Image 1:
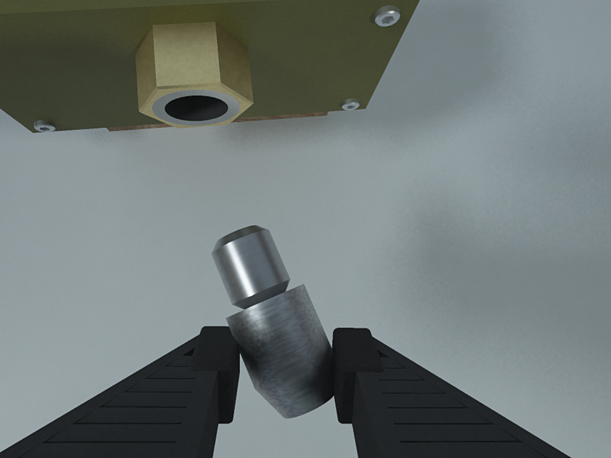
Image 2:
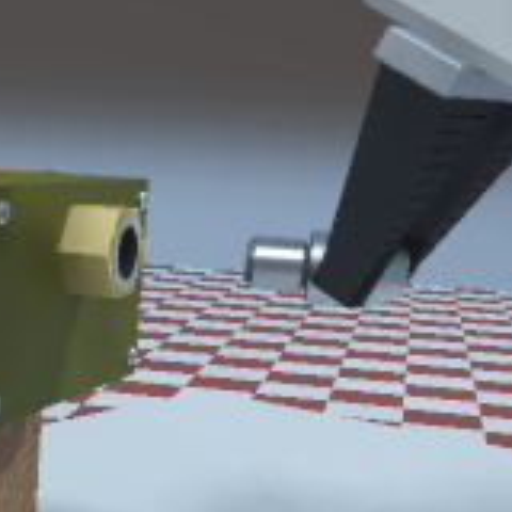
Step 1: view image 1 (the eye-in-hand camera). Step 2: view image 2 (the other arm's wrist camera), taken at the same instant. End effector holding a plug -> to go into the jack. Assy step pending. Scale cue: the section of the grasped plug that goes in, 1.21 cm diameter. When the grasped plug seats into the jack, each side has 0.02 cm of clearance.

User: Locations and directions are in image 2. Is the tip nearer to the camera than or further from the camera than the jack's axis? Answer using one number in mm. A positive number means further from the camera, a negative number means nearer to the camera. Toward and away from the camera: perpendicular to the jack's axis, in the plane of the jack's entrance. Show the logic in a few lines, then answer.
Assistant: Image 2: tip at (245, 261), jack at (127, 252)
Image 1: tip at (237, 234), jack at (196, 108)
Let g be the gap along the axis, d the offset away from image 2's camera, and s the offset downward in image 2
s ≈ -0.3 mm
In image 2 it looks 26.5 mm out along the axis: 0.93 g + 0.36 d = 26.5
In image 1 it looks 5.7 mm across the axis (right is positive): 1.0 d + 0.02 s = 5.7
Solving: g = 26.3 mm, d = 5.7 mm
Final answer: 5.7

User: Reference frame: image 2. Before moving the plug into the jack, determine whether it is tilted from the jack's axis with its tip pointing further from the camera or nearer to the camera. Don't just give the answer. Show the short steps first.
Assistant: If it were straight, the plug would be seen about 74° from end-on
It's seen about 91° from end-on
Its tail end leans 91 - 74 = 17° further from the camera, so its tip points nearer to the camera
Final answer: nearer
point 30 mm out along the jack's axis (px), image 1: (208, 256)
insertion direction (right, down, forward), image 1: [-0.11, -0.98, 0.15]
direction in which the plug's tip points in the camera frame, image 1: [-0.40, -0.91, 0.11]
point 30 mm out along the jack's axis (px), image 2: (254, 264)
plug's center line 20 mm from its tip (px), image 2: (335, 268)
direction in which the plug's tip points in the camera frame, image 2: [-0.99, -0.09, 0.14]
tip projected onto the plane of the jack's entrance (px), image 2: (136, 252)
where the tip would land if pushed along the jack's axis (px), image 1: (225, 107)
